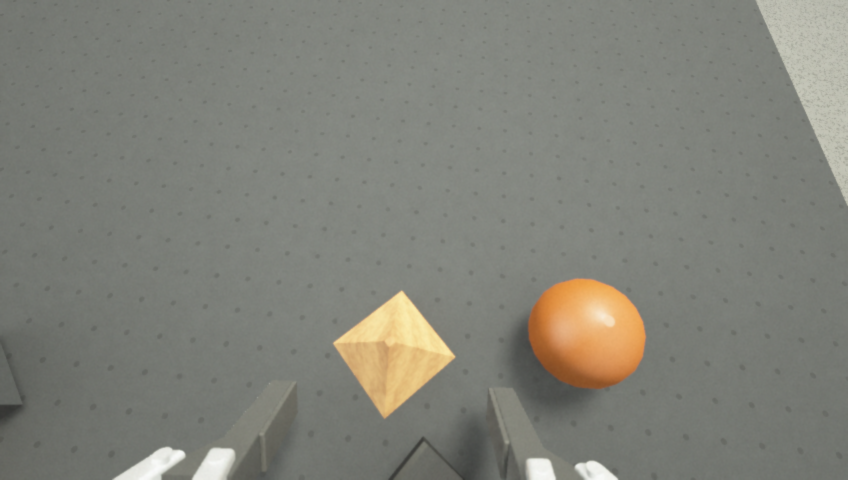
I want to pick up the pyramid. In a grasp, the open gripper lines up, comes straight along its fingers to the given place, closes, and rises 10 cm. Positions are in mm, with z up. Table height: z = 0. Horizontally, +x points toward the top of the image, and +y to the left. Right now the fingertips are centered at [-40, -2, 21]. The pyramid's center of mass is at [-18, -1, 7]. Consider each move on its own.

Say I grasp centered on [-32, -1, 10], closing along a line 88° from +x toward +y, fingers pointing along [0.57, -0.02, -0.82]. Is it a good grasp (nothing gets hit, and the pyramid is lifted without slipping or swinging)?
No.

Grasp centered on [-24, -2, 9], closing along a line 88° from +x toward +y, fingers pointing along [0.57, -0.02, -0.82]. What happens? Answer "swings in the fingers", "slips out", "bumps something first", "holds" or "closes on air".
slips out
